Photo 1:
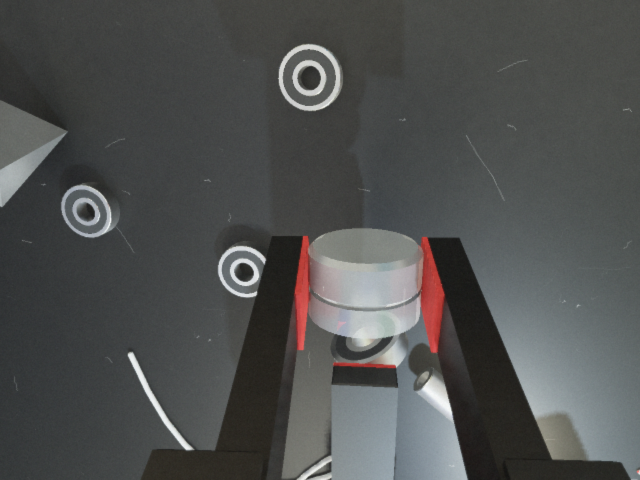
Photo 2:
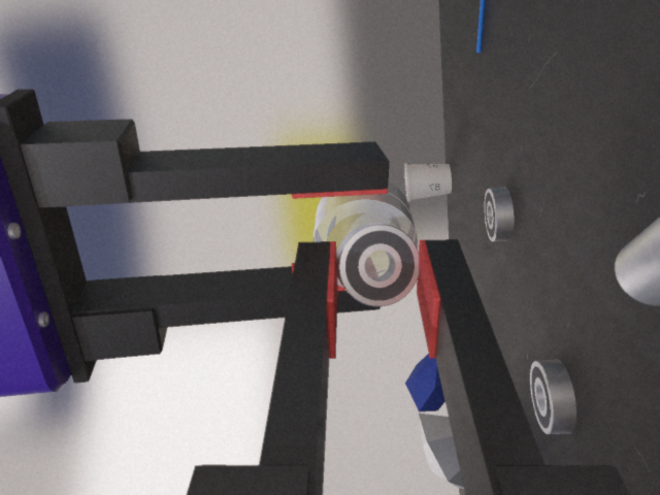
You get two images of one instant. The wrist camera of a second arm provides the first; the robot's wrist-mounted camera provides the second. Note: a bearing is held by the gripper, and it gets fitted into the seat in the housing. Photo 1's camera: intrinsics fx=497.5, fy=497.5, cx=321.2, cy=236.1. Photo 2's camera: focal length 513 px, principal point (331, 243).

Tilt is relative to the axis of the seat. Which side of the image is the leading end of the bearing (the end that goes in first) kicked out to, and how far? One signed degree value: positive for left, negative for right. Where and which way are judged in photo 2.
12°
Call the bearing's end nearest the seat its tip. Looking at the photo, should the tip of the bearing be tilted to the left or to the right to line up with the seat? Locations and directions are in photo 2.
To the right.
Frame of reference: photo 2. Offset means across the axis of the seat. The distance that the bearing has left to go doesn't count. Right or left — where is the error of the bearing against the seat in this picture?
Right
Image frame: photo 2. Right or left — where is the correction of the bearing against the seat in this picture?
Left
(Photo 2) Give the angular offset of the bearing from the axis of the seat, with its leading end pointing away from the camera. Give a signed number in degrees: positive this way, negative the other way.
+23
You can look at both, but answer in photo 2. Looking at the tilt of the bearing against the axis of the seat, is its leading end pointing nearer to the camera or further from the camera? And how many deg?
23° further
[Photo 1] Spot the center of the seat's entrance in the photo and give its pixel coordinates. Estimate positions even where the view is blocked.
(363, 310)
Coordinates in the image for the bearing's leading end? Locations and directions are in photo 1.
(365, 336)
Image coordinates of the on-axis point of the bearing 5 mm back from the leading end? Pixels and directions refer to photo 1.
(370, 346)
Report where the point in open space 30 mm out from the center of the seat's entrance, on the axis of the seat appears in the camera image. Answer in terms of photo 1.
(361, 384)
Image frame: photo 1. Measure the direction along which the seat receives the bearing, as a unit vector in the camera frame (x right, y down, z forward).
[0.00, -0.95, -0.32]
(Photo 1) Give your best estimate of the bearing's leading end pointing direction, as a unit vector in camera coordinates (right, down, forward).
[-0.42, -0.80, -0.43]
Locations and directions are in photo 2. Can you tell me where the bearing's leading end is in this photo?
(374, 262)
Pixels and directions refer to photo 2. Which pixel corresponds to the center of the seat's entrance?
(365, 247)
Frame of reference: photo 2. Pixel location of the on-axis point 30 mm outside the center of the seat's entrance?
(367, 295)
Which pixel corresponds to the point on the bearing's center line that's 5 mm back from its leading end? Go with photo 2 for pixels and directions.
(377, 264)
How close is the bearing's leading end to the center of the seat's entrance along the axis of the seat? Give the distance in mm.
11.7 mm
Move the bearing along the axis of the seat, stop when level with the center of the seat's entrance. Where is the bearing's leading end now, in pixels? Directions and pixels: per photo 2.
(373, 245)
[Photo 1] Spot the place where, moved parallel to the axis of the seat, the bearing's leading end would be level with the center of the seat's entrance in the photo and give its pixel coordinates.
(365, 306)
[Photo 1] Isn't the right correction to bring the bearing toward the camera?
Yes
